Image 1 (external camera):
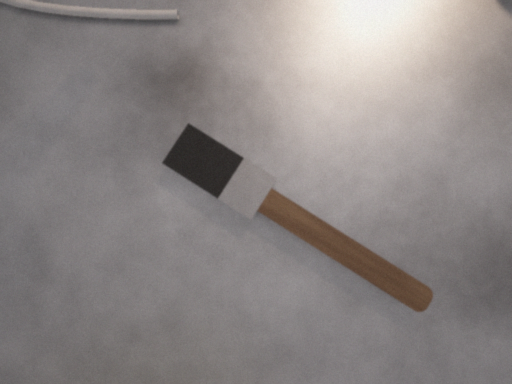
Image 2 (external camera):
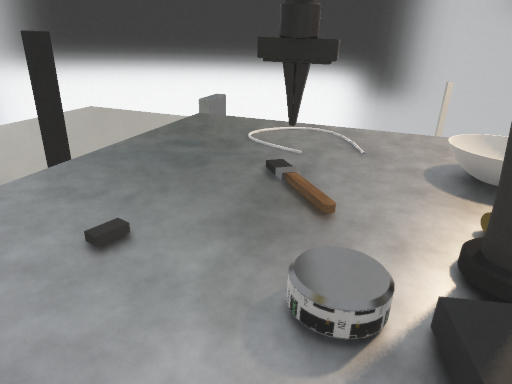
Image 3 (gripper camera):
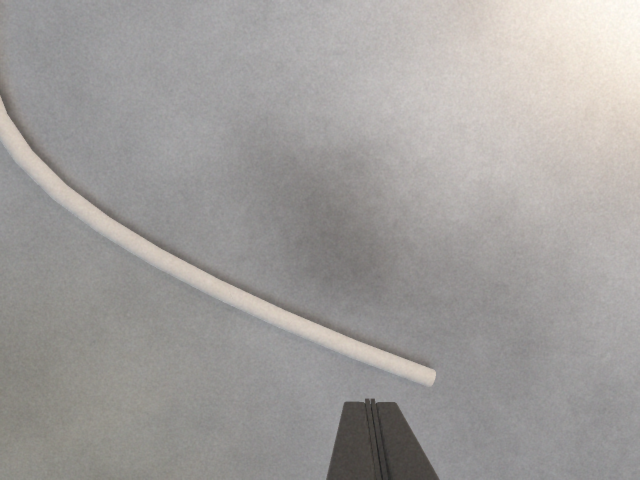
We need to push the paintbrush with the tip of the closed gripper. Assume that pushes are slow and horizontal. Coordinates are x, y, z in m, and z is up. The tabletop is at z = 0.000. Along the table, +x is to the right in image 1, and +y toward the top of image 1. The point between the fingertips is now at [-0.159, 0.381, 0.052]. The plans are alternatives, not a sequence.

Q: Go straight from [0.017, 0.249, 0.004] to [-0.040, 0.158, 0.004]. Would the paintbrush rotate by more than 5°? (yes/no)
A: yes

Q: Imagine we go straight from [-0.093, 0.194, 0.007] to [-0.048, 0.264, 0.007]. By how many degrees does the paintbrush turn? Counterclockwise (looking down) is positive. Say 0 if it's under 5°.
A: -25

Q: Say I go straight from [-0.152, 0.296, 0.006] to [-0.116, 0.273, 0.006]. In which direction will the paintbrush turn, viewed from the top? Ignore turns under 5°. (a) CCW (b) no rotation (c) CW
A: b

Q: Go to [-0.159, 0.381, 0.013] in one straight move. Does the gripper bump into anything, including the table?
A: No.

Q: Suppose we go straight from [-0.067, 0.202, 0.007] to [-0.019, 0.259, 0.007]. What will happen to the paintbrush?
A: It slides, and turns counterclockwise by about 35° (seen from above).

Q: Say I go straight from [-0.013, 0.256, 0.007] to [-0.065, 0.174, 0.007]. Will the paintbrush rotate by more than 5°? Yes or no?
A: Yes

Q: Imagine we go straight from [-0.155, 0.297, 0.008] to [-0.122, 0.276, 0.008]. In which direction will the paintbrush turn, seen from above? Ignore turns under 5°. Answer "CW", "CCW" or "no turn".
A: no turn
